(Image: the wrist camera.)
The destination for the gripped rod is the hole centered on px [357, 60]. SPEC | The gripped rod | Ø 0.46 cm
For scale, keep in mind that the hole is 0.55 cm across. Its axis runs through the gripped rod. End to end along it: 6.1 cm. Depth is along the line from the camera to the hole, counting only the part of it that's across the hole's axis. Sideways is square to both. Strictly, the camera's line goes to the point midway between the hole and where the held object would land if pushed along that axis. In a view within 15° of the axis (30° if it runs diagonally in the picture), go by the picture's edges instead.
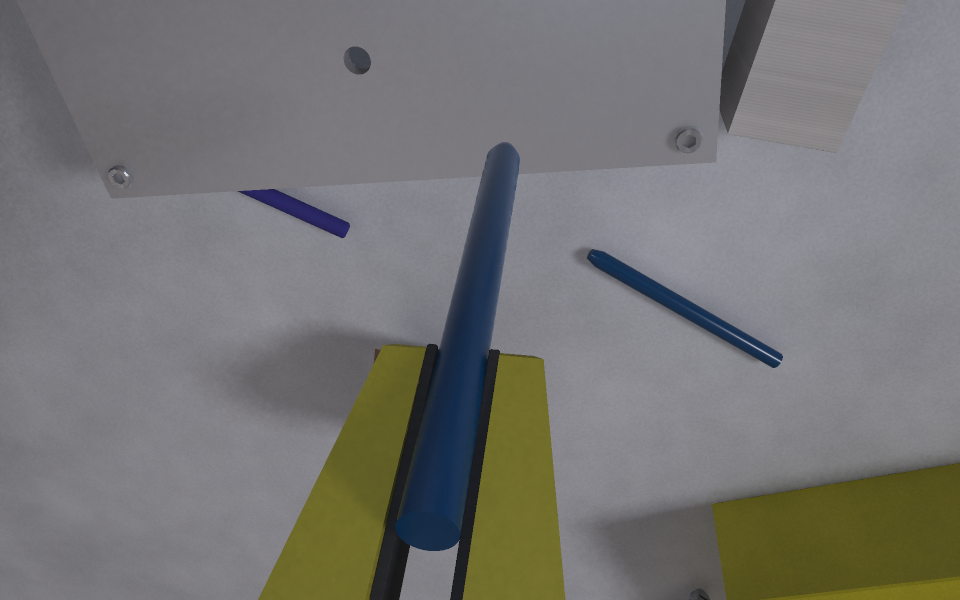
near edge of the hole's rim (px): (363, 48)
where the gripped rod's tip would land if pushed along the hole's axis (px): (530, 55)
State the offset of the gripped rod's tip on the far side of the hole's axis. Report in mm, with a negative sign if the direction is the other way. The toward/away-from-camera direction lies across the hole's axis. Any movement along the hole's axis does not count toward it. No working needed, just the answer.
-20
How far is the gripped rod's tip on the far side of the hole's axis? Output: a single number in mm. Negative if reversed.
-20
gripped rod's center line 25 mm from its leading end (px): (484, 250)
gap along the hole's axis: 43 mm
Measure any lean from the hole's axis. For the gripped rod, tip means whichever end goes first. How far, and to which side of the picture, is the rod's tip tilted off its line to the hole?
2° to the left
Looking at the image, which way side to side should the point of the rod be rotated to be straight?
Right
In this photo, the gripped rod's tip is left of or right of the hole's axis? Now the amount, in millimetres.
27 mm right
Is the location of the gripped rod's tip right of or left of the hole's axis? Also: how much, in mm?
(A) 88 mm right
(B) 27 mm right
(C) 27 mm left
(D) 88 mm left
B
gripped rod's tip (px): (505, 151)
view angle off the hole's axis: 25°
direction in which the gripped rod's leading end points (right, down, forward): [0.11, -0.60, 0.79]
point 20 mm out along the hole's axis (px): (325, 97)
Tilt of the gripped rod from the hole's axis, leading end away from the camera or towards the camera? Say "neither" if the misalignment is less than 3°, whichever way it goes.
neither
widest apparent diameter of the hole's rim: 30 px
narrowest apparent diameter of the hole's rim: 25 px
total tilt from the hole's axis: 2°
